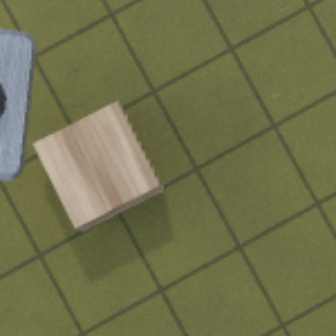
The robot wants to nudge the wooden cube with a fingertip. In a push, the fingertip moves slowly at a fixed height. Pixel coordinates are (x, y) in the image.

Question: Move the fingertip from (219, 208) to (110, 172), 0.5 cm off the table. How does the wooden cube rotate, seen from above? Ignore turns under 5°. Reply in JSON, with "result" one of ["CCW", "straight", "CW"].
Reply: {"result": "straight"}
